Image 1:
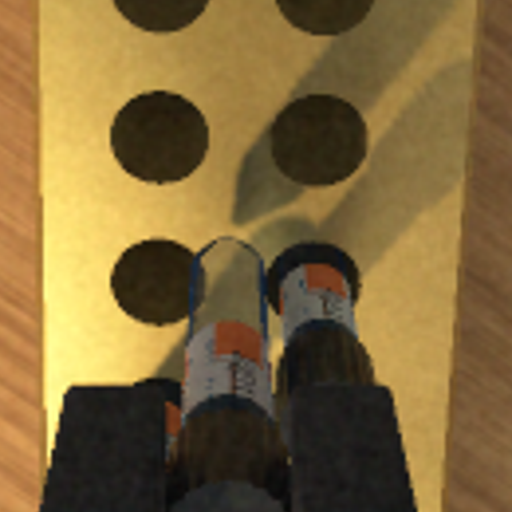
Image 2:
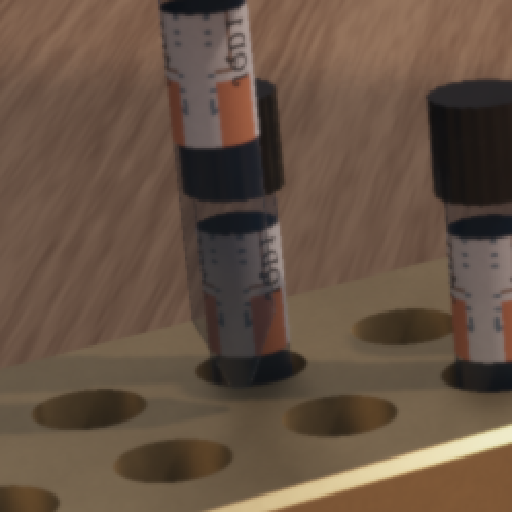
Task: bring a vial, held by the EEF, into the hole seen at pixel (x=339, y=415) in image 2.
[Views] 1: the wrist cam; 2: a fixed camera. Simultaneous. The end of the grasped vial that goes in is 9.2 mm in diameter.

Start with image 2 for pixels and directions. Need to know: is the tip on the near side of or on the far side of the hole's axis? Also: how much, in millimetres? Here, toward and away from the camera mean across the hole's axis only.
far side, 4.8 mm
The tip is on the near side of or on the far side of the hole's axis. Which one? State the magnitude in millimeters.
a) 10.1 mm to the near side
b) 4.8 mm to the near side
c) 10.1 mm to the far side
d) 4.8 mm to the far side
d
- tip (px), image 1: [228, 243]
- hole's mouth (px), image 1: [158, 282]
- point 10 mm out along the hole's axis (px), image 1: [154, 320]
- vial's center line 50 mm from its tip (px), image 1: [228, 479]
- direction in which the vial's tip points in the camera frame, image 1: [0.00, -0.27, 0.96]
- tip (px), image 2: [240, 385]
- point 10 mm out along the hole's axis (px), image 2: [332, 329]
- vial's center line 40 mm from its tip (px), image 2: [205, 32]
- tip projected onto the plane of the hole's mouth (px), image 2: [242, 408]
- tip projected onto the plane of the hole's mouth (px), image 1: [228, 233]
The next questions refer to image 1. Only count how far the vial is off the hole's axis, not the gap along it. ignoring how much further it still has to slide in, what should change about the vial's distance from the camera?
make it farther
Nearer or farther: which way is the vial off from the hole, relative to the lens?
Nearer
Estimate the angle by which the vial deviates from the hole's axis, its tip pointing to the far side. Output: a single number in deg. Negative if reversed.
0
